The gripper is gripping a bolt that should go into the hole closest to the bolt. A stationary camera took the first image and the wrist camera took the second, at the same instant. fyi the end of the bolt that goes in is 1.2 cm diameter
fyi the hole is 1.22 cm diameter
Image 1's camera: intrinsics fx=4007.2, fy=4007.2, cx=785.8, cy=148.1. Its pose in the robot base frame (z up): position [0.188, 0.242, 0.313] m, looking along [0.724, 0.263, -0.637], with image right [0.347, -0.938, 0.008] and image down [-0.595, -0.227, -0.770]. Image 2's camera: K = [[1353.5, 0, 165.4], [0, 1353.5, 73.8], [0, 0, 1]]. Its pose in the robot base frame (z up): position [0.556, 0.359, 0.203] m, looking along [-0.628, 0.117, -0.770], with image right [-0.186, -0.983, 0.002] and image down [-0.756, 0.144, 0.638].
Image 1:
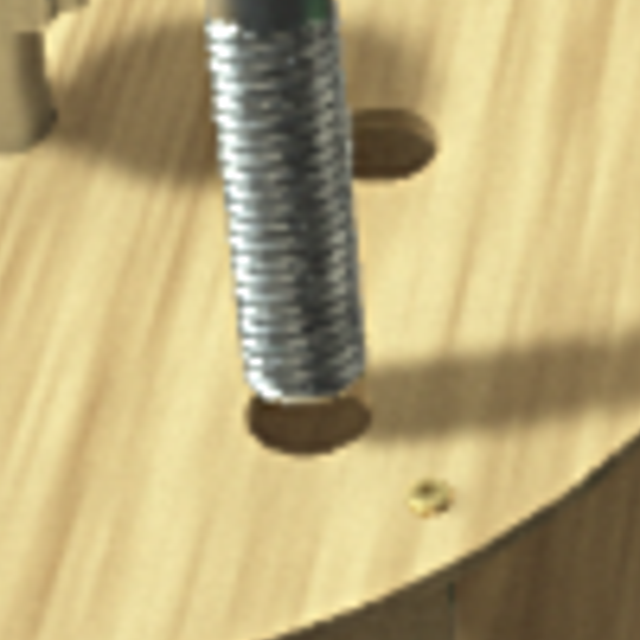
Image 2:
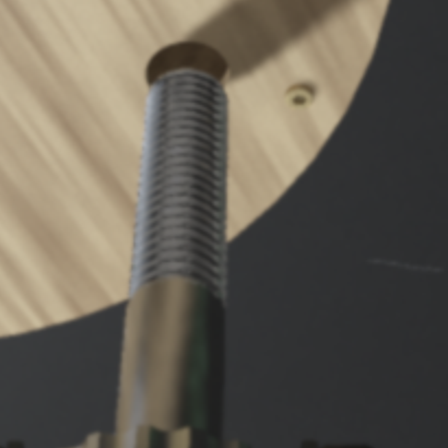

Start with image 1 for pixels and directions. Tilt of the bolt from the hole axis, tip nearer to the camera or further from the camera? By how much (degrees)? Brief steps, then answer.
If it were straight, the bolt would be seen about 48° from end-on
It's seen about 52° from end-on
Its tail end leans 52 - 48 = 4° further from the camera, so its tip points nearer to the camera
Final answer: Nearer, 4°

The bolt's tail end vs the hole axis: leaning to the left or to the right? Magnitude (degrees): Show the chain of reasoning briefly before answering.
Tip at (305, 366)
30 mm back along its center line: (280, 104)
If it were straight, that would be at (282, 118)
The difference has a component of 0.4 px to the left
At about 11.29 px/mm, that's 0.4 / 11.29 = 0.0 mm
Its tail end leans asin(0.0 / 30) = 0° that way
Final answer: 0°
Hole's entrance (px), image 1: (309, 412)
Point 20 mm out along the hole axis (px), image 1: (294, 252)
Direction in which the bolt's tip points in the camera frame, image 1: [0.00, 0.82, 0.58]
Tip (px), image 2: (187, 100)
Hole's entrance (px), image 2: (187, 74)
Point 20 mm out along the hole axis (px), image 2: (189, 169)
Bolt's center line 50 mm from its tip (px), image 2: (173, 371)
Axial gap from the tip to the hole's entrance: 5.8 mm
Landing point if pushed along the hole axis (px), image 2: (187, 74)
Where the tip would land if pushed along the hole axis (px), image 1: (309, 412)
